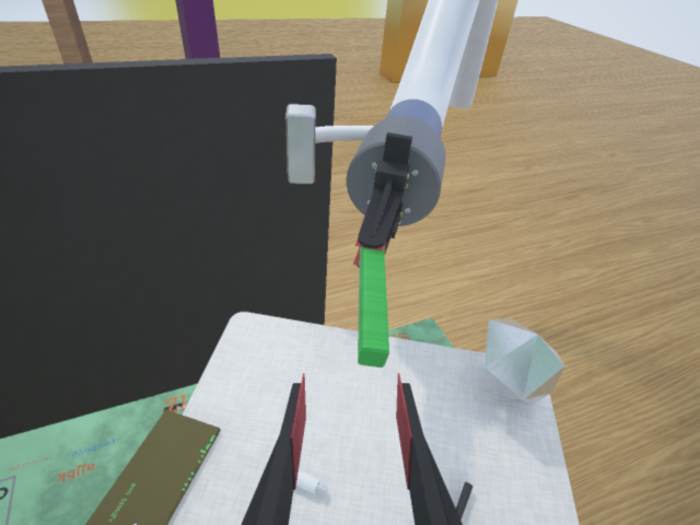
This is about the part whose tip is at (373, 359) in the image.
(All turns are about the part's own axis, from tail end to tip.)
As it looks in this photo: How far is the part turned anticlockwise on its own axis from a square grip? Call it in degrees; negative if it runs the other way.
-6
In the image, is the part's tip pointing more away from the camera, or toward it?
toward
